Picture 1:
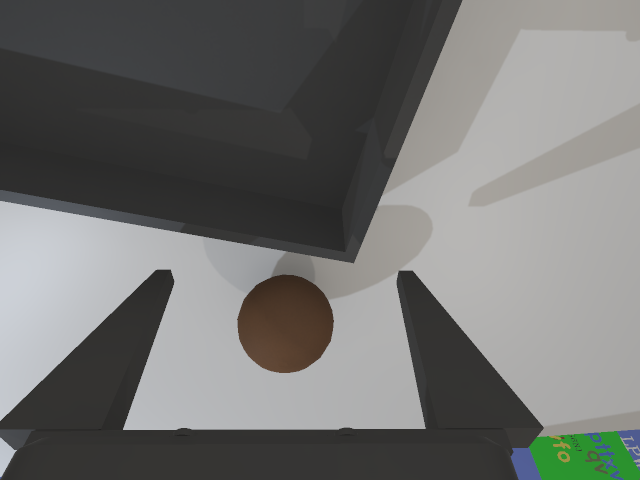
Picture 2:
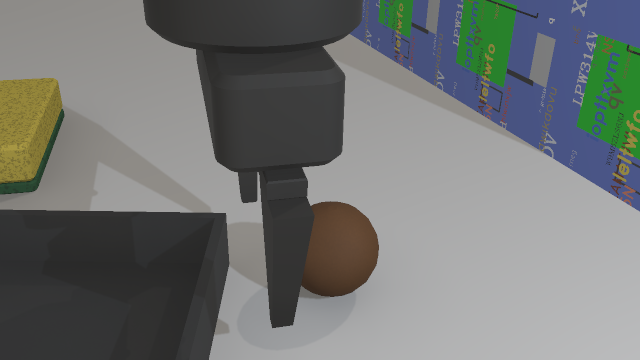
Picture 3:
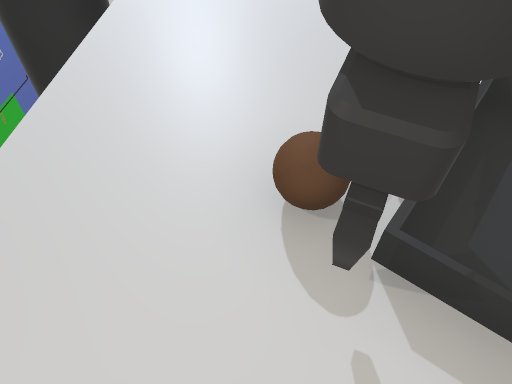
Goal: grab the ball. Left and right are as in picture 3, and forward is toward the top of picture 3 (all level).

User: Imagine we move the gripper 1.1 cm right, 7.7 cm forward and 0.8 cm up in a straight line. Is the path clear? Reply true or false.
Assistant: false
